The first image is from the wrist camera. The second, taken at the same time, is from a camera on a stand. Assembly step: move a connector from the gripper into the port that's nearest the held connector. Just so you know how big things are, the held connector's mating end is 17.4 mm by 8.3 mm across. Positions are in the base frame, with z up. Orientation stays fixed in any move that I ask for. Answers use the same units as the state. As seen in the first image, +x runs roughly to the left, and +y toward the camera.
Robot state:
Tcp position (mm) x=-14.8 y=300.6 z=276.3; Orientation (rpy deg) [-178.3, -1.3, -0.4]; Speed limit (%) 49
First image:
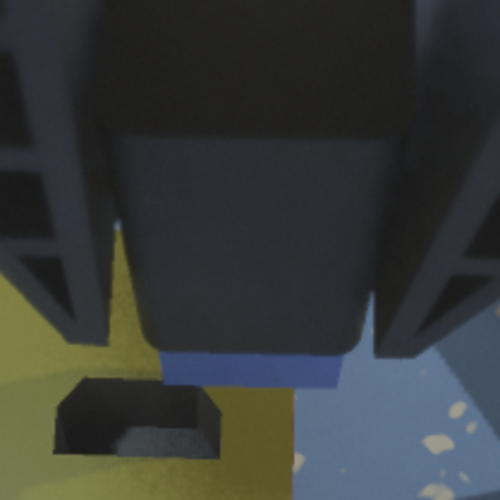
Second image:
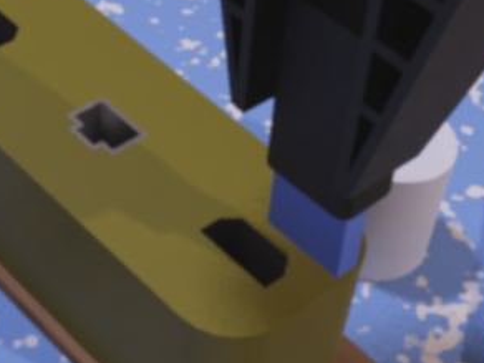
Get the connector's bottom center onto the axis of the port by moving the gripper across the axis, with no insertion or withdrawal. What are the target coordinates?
x=-3.1 y=304.9 z=276.3
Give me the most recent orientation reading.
[-178.3, -1.3, -0.4]
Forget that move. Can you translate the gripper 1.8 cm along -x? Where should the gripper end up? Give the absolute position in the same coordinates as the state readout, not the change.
x=-32.8 y=300.6 z=276.3
